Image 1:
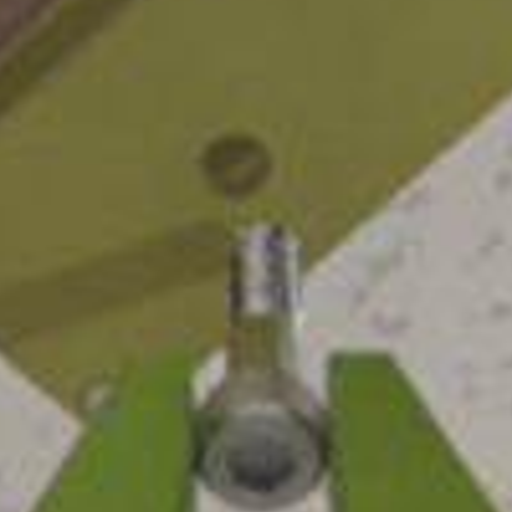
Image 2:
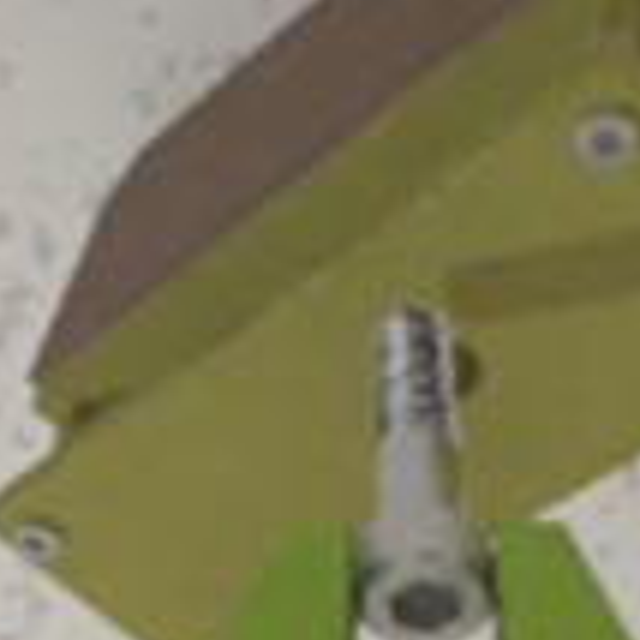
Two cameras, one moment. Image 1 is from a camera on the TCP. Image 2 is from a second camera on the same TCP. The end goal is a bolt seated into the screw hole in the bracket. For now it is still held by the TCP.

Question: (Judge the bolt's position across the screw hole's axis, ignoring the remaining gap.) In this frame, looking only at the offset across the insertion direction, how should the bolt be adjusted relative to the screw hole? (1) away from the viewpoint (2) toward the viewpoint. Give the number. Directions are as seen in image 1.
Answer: 2
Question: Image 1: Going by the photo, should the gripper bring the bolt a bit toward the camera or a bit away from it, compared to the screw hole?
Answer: A bit toward the camera, 9.0 mm.
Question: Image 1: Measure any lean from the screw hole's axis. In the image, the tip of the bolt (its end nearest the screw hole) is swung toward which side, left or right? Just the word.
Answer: right
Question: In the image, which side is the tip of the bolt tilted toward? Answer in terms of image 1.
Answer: Right
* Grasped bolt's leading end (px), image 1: (264, 251)
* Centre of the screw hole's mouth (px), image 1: (235, 167)
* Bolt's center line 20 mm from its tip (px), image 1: (263, 346)
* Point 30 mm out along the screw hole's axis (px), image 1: (271, 293)
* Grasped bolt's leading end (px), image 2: (412, 335)
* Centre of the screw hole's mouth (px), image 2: (444, 371)
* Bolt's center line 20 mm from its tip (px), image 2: (418, 460)
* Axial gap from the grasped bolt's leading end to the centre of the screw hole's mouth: 5.4 mm
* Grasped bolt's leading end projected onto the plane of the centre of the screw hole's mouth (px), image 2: (418, 304)
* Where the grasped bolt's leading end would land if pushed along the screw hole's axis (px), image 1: (258, 230)
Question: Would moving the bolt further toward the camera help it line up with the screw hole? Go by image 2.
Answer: No
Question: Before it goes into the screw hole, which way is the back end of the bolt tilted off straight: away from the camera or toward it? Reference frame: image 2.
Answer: The back end is tilted 2° toward the camera.
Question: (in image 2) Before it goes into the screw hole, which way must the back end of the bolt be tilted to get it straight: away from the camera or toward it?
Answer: The back end must be tilted 2° away from the camera.
